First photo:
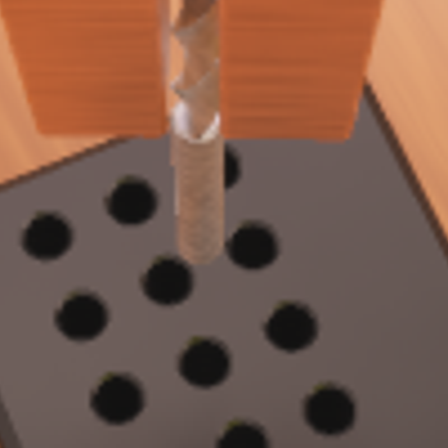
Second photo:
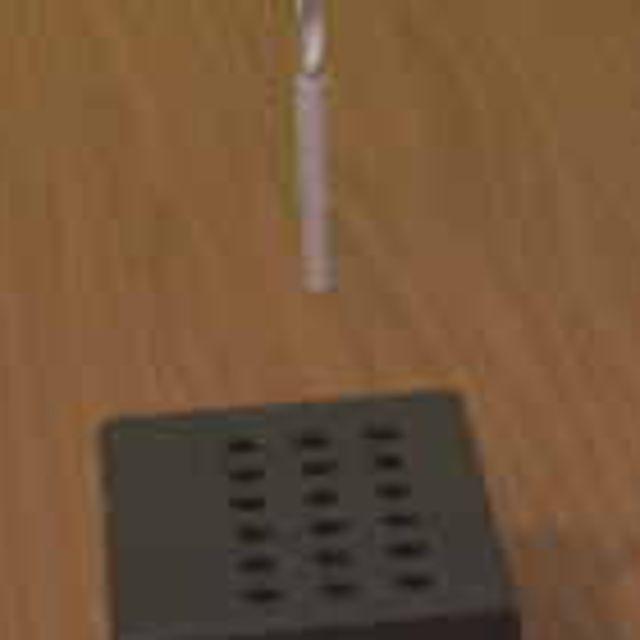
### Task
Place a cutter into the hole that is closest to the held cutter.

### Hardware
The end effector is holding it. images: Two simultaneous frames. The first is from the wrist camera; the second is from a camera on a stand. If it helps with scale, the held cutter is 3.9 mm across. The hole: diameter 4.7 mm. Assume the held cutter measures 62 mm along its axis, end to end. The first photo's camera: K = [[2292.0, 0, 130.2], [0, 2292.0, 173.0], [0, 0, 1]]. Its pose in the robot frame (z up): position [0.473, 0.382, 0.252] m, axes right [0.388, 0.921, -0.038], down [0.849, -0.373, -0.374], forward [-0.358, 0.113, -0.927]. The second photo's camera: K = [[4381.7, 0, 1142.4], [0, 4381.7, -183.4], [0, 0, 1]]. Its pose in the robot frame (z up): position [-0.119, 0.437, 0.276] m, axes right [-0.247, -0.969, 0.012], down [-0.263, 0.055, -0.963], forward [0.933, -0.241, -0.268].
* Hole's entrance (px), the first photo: [204, 361]
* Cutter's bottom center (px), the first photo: [200, 244]
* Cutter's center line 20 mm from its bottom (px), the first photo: [198, 156]
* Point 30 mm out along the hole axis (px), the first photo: [202, 259]
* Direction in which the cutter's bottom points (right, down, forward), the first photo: [0.03, 0.37, 0.93]
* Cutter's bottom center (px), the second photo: [319, 286]
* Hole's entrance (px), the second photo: [329, 524]
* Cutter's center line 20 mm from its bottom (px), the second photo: [313, 138]
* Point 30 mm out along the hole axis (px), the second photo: [320, 307]
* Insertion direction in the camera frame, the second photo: [-0.01, 0.96, 0.27]
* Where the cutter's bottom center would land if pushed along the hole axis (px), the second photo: [329, 525]
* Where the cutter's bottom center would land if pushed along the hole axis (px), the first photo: [203, 359]
